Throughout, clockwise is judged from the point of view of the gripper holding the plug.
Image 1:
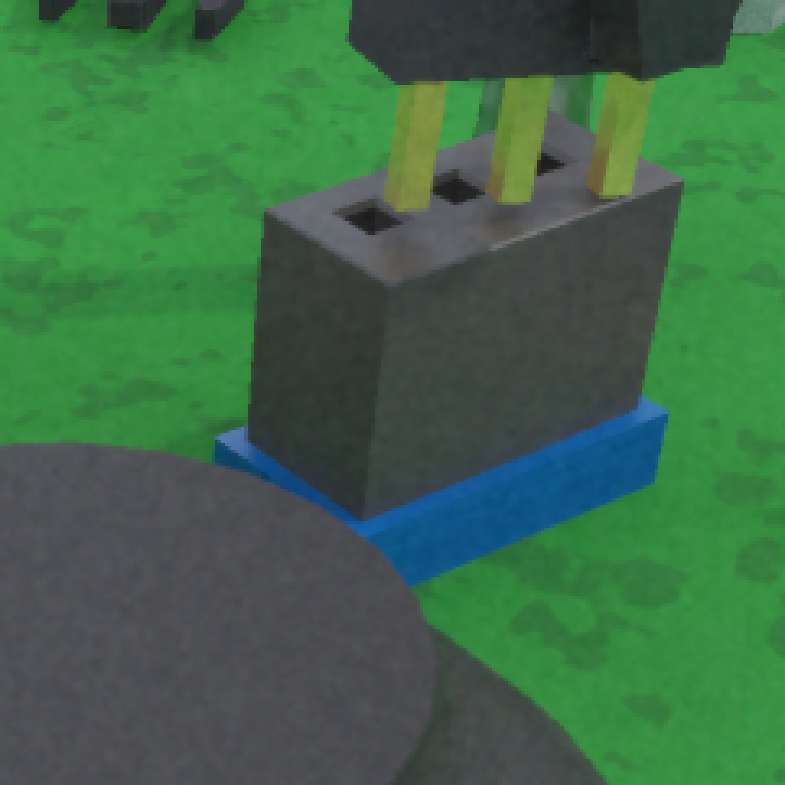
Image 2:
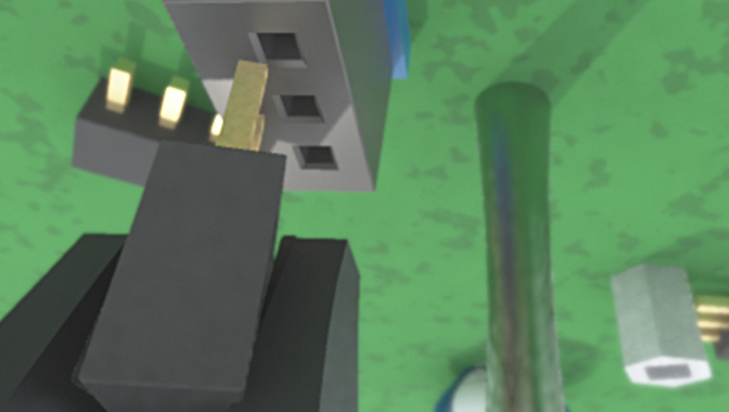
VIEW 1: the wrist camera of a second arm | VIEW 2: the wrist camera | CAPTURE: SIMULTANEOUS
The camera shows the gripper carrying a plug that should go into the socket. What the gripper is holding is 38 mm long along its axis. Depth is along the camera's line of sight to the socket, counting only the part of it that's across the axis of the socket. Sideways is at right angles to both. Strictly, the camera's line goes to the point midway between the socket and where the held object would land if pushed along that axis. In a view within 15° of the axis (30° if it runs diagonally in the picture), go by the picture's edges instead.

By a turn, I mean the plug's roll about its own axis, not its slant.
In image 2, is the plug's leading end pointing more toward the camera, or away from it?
Away
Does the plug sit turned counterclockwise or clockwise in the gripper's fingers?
Clockwise
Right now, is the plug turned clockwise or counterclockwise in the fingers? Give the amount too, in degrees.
Clockwise, 18 deg
